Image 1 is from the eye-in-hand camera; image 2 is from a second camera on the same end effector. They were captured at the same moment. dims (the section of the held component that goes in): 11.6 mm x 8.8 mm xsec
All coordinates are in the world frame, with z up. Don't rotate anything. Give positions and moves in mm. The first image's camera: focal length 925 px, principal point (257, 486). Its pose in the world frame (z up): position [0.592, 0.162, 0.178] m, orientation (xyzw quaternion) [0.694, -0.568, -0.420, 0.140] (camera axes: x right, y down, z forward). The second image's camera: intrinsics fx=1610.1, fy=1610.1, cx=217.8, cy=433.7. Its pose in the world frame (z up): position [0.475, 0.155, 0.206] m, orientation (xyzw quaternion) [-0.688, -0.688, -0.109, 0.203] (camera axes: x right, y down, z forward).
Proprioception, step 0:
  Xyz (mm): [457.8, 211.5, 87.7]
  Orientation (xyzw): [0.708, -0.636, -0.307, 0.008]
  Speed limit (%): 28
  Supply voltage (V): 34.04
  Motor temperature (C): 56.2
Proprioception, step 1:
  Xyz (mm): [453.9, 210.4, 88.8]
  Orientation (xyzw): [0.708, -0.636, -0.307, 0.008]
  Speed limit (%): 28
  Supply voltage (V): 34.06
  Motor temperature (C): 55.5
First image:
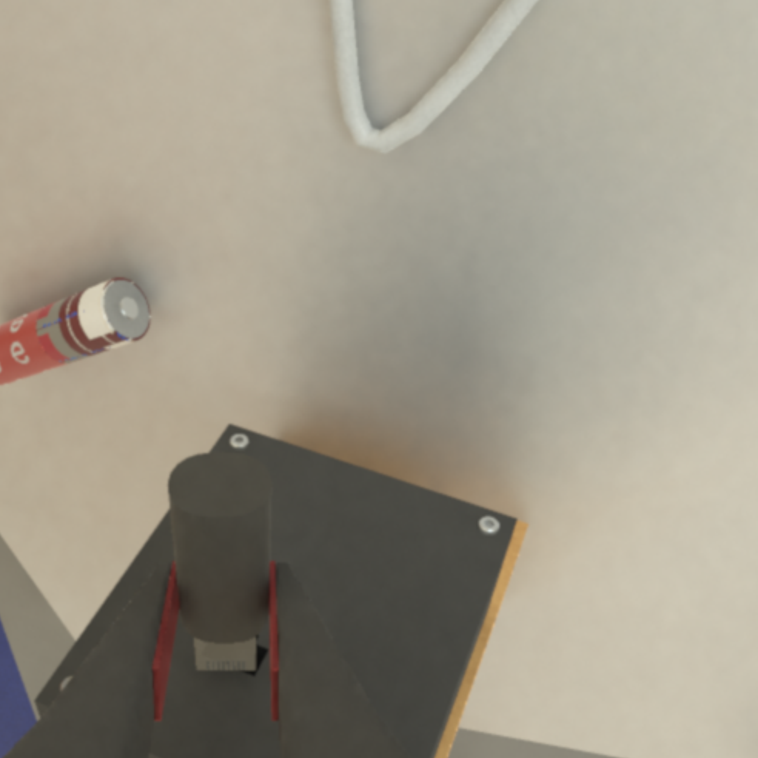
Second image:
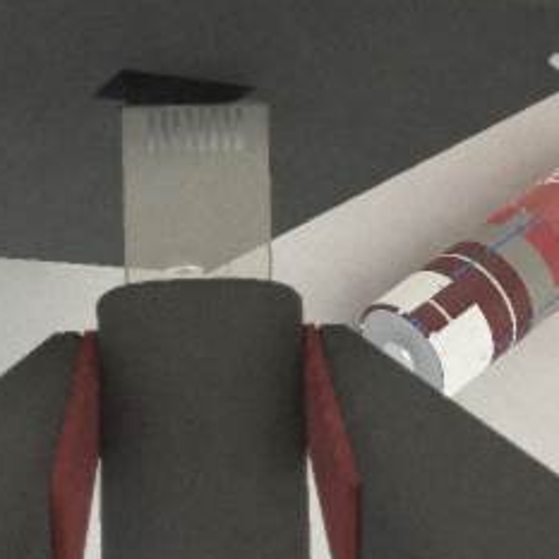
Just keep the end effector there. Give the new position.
[453.9, 210.4, 88.8]

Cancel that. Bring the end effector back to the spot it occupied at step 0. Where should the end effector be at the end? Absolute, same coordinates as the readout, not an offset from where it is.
[457.8, 211.5, 87.7]
